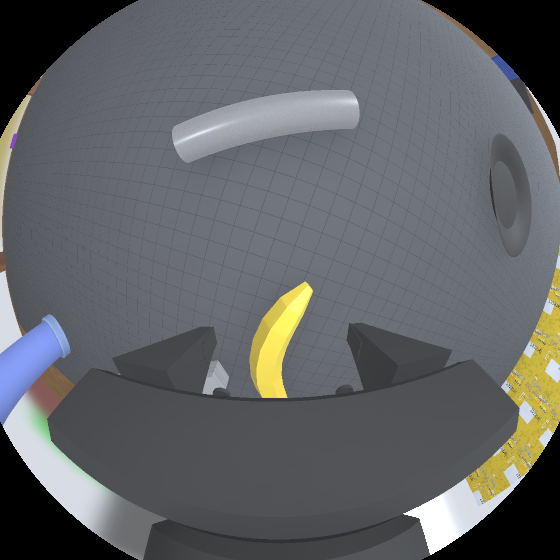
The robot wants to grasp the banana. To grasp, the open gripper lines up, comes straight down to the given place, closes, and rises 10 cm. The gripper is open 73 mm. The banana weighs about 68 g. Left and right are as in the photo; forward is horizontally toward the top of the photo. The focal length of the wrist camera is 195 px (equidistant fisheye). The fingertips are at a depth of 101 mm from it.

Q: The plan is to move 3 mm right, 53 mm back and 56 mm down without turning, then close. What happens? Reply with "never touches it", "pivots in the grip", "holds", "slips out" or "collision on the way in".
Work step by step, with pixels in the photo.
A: Open fingertips: [244, 349] and [323, 347]
Their height above the table: 9 mm
Way in: clear.
The fingers overlap it by 17 mm from their tips.
Width at the pads: 35 mm
Once gripped, the pads press on it about 10° from head-on.
Weight: about 68 g
Center of mass: [272, 360], 12 mm horizontally from the middle of where it's gripped
The pads can hold that.
Answer: holds
